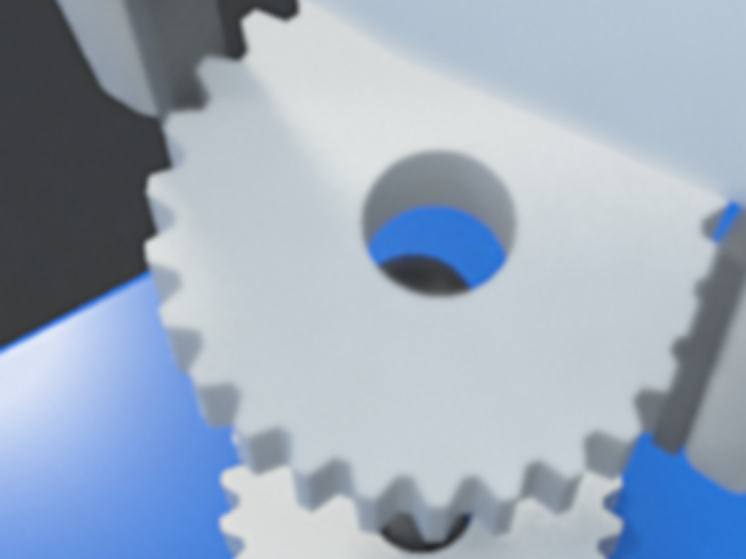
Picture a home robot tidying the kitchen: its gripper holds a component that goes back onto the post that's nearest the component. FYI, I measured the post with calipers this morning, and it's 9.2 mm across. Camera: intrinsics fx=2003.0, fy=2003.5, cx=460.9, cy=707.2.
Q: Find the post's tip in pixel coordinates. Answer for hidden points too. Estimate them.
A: [413, 305]

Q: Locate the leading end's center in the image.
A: [435, 275]

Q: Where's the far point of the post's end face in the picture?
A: [412, 266]

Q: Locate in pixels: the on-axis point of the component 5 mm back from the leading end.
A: [437, 248]

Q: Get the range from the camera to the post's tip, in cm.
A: 14.7 cm

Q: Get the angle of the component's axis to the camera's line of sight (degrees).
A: 22°

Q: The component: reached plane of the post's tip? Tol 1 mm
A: Yes

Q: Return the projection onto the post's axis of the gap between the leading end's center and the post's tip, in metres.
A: 0.001 m

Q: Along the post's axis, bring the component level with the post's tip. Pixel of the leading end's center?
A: [435, 279]

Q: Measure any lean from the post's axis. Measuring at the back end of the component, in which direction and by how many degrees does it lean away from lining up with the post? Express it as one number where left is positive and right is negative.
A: -2°

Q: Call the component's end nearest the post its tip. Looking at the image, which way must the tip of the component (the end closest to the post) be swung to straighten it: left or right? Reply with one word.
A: right

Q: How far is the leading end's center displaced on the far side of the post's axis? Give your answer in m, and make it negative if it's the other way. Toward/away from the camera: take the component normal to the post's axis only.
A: +0.002

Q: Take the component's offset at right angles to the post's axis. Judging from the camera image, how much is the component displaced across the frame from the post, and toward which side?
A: 2 mm toward the right
